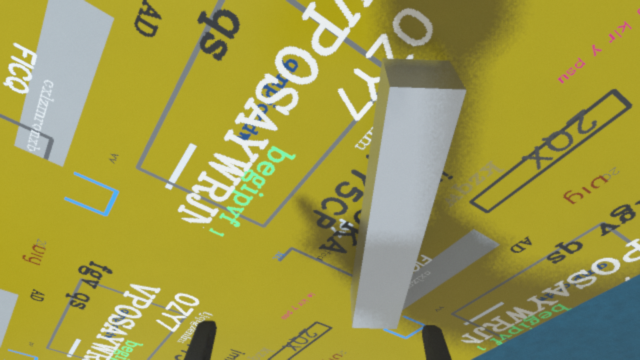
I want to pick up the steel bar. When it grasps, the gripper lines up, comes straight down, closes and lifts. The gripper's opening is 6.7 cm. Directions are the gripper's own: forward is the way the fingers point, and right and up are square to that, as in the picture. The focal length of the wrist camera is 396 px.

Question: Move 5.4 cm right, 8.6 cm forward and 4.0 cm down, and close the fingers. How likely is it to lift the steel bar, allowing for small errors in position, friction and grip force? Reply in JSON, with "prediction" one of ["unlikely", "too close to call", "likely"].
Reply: {"prediction": "likely"}
